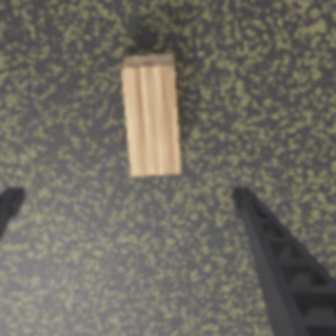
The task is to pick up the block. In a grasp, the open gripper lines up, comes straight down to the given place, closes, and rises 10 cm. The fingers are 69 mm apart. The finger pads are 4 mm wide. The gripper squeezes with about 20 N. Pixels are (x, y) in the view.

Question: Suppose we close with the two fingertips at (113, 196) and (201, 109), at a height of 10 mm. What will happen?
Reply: It slips out as the fingers close.
